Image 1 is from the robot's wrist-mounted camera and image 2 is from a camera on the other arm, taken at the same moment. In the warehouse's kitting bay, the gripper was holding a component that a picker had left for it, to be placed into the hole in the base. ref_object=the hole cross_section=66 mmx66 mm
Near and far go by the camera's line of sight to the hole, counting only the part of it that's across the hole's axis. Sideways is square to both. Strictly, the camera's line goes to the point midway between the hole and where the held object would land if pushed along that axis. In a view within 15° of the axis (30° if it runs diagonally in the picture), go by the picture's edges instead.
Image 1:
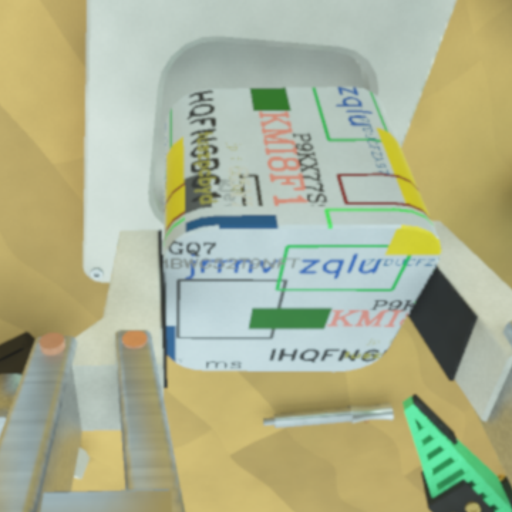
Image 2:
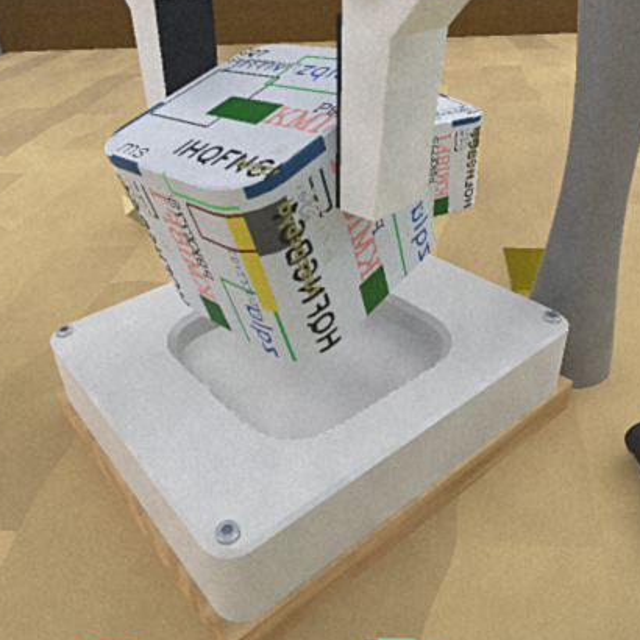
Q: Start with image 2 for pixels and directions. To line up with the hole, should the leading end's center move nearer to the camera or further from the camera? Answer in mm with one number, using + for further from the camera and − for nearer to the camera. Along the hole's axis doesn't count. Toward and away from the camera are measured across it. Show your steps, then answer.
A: Image 2: leading end at (303, 265), hole at (305, 335)
Image 1: leading end at (264, 174), hole at (256, 150)
Let g be the gap along the axis, d the offset away from image 2's camera, and s the offset to the right in image 2
s ≈ 0.8 mm
In image 2 it looks 19.7 mm out along the axis: 0.81 g + 0.59 d = 19.7
In image 1 it looks 7.4 mm out along the axis: 0.44 g - 0.83 d - 0.35 s = 7.4
Solving: g = 22.4 mm, d = 2.6 mm
Answer: -2.6

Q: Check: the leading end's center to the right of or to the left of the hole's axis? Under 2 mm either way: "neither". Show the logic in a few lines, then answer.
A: Leading end at (303, 265), hole at (305, 335)
Gap along the axis ≈ 22.5 mm
Pushed straight in, it lands at (307, 329)
Its miss has a component of 2.6 px to the right
Scale that way ≈ 3.33 px/mm
Offset = 2.6 / 3.33 = 0.8 mm
Answer: neither

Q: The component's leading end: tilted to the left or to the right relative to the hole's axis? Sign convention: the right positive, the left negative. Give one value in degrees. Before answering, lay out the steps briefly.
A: Leading end at (303, 265)
50 mm back along its center line: (249, 103)
If it were straight, that would be at (292, 85)
The difference has a component of 43.5 px to the left
At about 4.21 px/mm, that's 43.5 / 4.21 = 10.3 mm
Its rear end leans asin(10.3 / 50) = 12° that way, so its leading end points to the right
Answer: 12

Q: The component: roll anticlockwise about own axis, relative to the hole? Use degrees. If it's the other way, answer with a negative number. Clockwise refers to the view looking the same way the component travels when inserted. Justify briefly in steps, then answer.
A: Across its leading end, its midline runs from (229, 331) to (368, 207)
Matched to the hole, that would run from (221, 326) to (376, 210)
So it's rolled about 6° anticlockwise
Answer: 6

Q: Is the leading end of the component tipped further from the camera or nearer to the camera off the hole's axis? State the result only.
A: Further
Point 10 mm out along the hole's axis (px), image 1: (261, 163)
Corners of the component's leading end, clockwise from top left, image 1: (164, 88), (395, 84), (340, 240), (167, 241)
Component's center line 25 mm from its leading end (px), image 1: (274, 235)
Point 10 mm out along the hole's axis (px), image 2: (303, 307)
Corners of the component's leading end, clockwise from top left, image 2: (167, 295), (300, 188), (452, 232), (308, 376)
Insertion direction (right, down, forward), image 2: [0.07, 0.85, 0.52]
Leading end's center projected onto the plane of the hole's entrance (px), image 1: (252, 144)

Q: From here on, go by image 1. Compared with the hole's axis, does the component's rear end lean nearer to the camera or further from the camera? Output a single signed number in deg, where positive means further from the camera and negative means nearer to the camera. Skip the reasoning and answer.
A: 12

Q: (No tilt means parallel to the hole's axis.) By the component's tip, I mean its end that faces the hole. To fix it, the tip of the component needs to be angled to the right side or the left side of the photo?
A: It needs to be angled to the left side.
